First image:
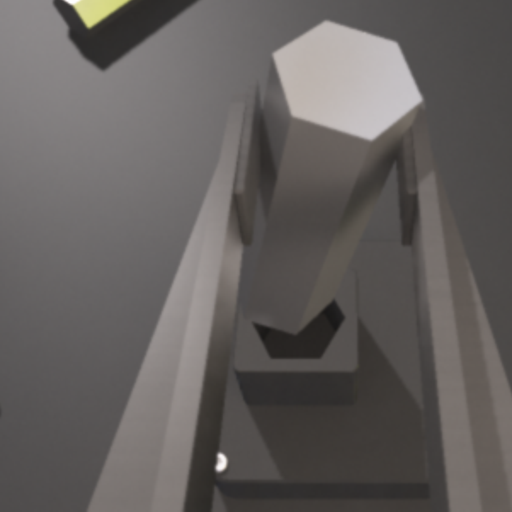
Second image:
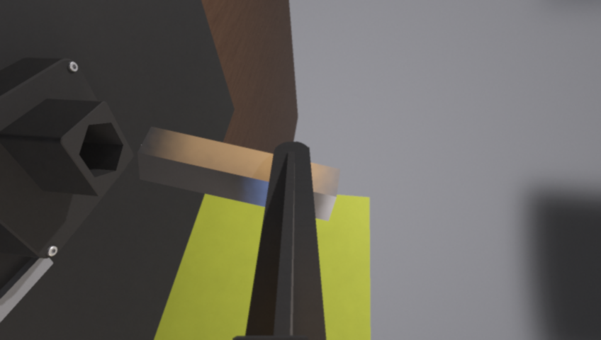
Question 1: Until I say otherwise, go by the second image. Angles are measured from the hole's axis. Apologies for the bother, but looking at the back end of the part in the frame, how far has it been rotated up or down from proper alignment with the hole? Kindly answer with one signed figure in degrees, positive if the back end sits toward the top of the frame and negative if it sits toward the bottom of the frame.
-9°
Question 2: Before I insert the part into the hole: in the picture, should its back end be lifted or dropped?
Lifted
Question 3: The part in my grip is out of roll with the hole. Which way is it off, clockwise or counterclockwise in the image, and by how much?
Clockwise, by 13°.
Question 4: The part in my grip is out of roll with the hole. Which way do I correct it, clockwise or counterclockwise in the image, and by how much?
Counterclockwise, by 13°.
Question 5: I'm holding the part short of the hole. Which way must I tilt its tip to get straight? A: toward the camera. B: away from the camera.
B
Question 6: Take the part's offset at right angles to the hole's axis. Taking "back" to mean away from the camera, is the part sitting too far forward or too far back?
too far forward
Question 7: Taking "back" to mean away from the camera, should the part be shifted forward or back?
back
